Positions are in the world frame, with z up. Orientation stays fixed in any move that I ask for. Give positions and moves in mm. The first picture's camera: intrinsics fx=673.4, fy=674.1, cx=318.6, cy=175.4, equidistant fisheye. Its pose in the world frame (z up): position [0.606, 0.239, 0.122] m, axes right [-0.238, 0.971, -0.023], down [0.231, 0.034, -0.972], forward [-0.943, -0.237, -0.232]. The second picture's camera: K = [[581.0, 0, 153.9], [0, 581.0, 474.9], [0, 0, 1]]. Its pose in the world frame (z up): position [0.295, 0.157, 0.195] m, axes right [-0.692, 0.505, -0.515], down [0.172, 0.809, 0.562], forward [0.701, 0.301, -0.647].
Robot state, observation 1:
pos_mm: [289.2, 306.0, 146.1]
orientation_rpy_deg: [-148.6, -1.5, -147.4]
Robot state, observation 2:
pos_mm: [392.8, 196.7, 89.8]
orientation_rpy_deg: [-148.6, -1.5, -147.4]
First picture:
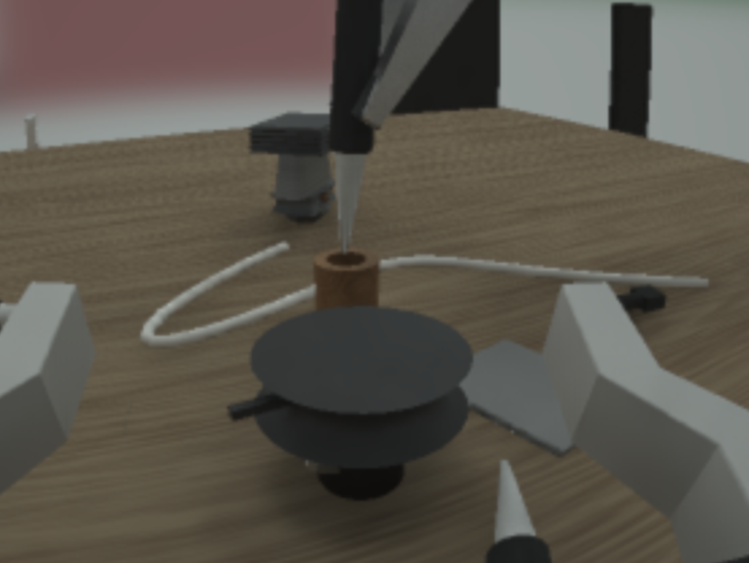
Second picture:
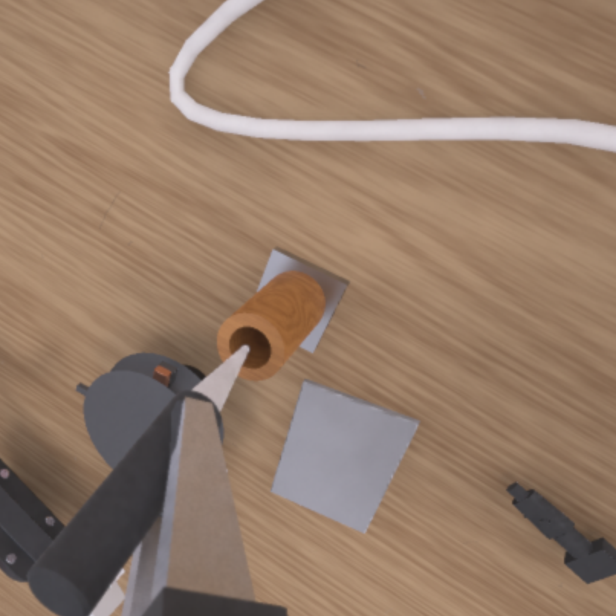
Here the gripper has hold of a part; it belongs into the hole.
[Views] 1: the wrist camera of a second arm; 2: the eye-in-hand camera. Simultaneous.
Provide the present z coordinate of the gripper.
89.8 mm
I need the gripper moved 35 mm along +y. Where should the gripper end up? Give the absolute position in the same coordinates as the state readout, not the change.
[392.8, 231.7, 89.8]
